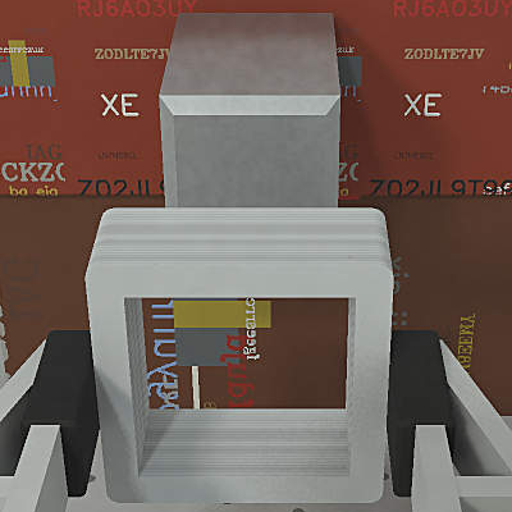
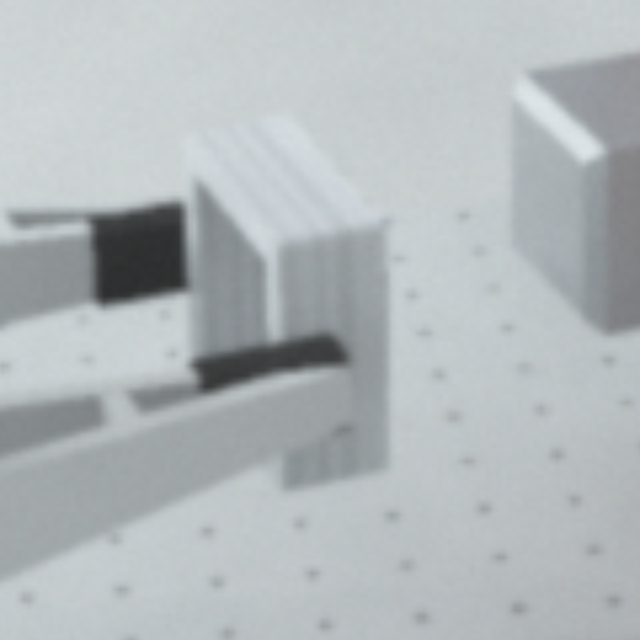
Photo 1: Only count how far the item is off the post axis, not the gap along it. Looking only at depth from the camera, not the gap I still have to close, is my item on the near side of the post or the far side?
It's on the far side.
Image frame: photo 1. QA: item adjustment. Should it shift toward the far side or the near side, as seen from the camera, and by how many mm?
Near side, 5.8 mm
